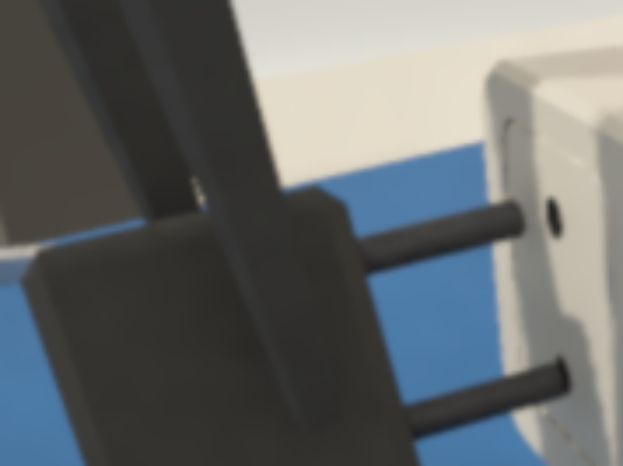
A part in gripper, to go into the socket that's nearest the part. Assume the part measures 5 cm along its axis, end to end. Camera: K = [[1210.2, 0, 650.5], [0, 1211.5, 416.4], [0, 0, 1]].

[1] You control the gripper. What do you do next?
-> Tilt the part's back end 3° toward the top of the picture and 7° nearer to the camera, pivoting on its tip. Twist it 19° clockwise, as seen from its back end. Shift the part 0.28 cm nearer to the camera. Then push it straight in.
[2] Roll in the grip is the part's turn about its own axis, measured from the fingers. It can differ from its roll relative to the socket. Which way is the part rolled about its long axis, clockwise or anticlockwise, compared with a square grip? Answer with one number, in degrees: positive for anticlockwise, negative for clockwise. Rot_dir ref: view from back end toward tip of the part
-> 13
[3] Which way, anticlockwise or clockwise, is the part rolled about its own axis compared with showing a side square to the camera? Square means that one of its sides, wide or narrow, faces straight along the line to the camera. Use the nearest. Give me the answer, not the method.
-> Clockwise
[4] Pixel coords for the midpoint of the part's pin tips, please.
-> [541, 299]
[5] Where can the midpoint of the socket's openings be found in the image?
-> [558, 299]
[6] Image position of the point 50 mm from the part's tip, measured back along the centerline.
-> [82, 423]
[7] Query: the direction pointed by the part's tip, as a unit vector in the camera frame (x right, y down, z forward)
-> [0.92, -0.28, 0.28]
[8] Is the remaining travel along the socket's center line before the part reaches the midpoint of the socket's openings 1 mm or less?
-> Yes
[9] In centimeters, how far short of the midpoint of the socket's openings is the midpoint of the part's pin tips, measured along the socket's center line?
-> 0.10 cm
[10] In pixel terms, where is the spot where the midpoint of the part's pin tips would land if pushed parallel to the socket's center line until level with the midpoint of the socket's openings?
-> [549, 297]
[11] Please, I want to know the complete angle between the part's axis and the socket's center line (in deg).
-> 7°
